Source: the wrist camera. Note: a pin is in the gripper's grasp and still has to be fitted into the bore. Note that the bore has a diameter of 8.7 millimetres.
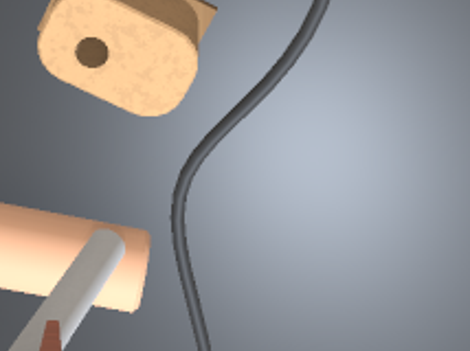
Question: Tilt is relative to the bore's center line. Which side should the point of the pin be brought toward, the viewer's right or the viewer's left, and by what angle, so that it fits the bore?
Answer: The viewer's left, 17°
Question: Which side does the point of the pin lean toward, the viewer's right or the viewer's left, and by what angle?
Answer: The viewer's right, 17°
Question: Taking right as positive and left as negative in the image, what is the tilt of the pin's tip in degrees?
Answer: 17°
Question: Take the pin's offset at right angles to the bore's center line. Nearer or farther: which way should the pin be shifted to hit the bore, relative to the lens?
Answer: Nearer
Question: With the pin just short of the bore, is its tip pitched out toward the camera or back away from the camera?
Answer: Out toward the camera
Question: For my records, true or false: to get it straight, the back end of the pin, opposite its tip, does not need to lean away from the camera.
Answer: True
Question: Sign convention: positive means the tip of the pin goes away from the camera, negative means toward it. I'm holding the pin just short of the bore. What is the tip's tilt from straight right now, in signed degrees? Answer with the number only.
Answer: -7
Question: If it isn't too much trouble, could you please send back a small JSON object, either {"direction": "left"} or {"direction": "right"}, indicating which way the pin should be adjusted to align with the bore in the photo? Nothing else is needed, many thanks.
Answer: {"direction": "left"}
